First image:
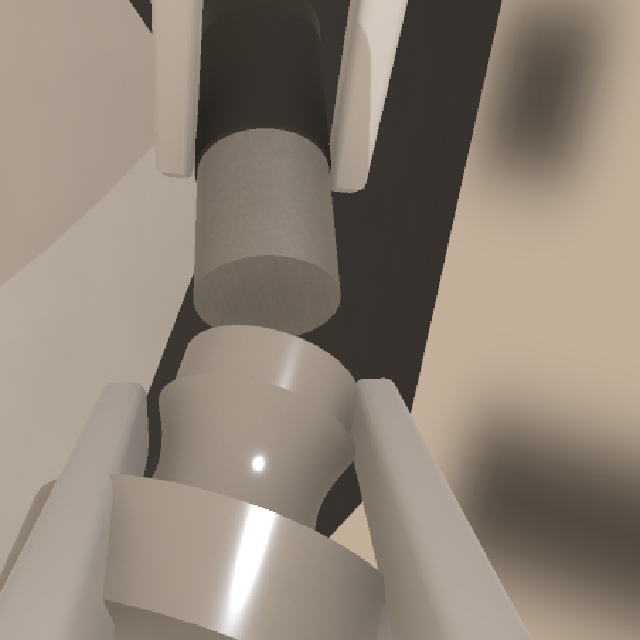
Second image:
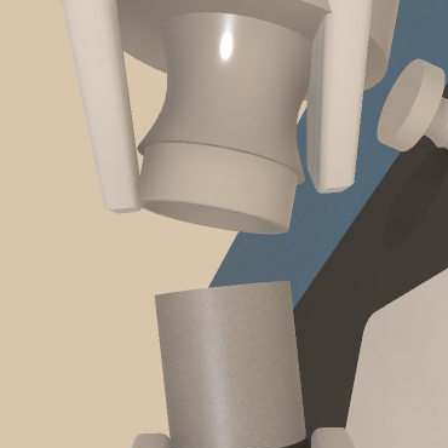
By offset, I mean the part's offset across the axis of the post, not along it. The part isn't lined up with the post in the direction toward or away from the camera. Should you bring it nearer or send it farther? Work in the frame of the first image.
Nearer
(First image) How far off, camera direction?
2.3 mm too far from the camera.
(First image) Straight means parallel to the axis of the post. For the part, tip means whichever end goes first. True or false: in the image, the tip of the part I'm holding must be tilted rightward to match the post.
False
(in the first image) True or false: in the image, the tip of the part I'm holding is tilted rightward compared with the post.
True
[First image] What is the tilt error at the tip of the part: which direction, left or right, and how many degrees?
Right, 16°
